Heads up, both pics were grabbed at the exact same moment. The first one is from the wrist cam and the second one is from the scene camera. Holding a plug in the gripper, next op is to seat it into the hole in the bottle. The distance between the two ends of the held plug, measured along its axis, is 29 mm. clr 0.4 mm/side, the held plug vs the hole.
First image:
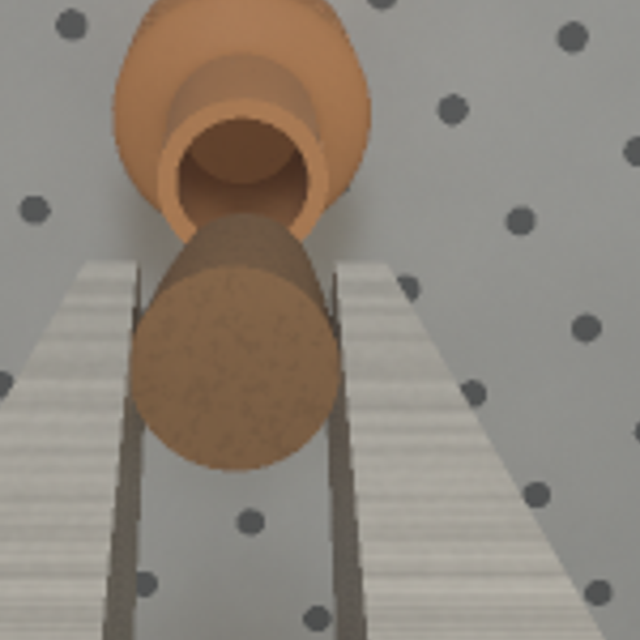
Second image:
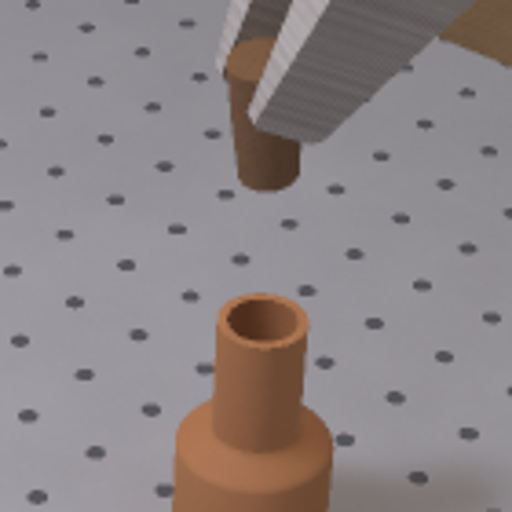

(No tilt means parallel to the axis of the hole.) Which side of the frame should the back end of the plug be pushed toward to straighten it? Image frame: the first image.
Right
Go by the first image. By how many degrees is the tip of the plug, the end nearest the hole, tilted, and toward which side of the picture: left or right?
1.7° to the right
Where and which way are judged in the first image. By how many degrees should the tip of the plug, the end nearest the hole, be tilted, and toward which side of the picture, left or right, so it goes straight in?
1.7° to the left
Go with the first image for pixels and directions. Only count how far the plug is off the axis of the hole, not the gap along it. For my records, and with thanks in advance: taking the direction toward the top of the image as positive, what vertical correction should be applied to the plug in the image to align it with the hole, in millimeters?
-1.0 mm
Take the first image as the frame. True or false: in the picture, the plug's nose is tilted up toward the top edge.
False
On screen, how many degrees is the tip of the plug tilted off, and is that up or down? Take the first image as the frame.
5.7°, down
